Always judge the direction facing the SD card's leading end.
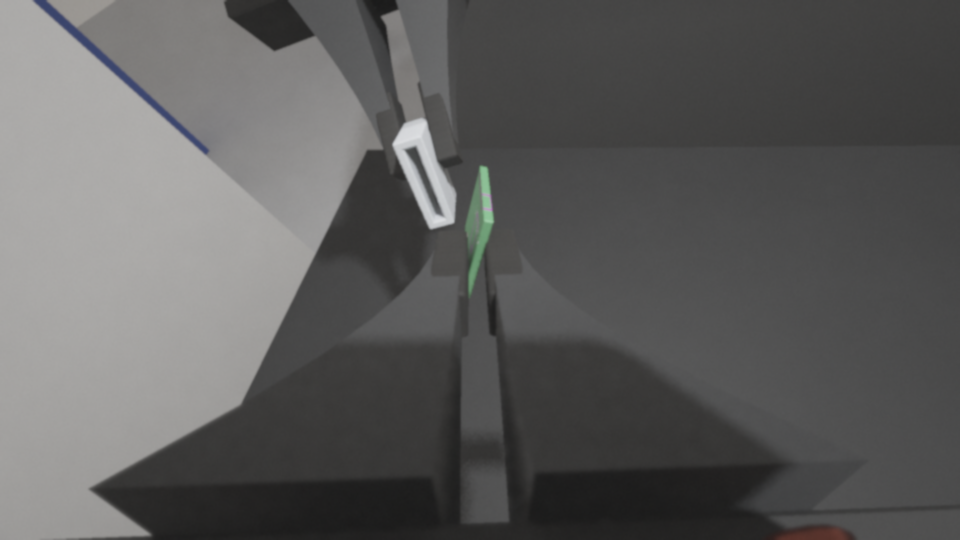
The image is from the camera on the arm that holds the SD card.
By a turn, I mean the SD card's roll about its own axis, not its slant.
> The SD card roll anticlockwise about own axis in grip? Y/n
Yes

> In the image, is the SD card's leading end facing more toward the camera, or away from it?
Away
